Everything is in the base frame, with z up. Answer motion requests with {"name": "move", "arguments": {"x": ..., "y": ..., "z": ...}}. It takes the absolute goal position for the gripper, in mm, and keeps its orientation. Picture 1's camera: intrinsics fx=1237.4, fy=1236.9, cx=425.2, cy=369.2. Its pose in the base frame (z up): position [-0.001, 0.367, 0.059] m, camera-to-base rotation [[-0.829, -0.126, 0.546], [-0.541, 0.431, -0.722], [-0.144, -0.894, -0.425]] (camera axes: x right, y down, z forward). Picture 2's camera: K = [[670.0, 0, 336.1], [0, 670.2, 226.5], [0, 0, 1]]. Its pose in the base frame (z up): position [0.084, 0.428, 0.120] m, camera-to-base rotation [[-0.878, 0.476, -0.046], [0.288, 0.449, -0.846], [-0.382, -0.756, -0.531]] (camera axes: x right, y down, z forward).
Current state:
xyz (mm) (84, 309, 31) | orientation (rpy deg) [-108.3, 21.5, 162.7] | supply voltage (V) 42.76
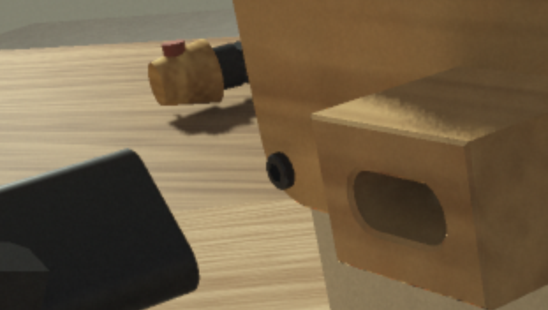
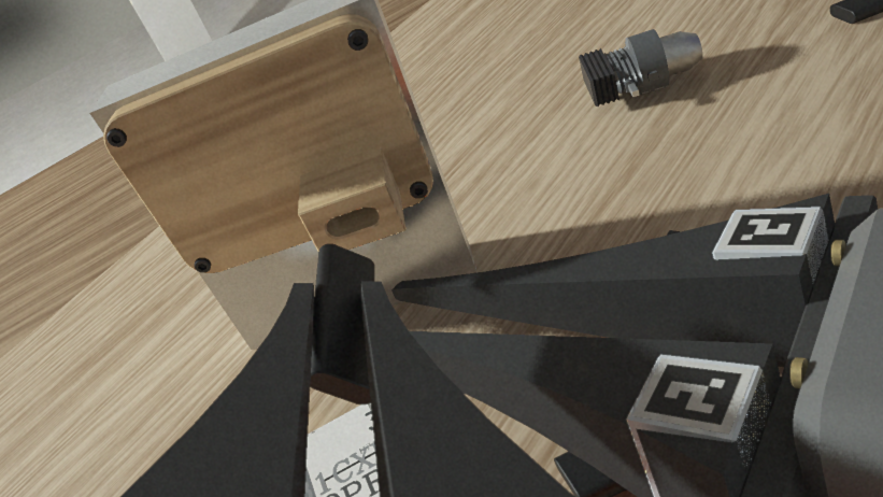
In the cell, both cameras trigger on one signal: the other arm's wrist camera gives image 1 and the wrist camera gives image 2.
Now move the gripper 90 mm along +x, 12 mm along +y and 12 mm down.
{"name": "move", "arguments": {"x": 174, "y": 321, "z": 19}}

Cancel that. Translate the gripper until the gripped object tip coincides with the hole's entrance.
{"name": "move", "arguments": {"x": 77, "y": 285, "z": 24}}
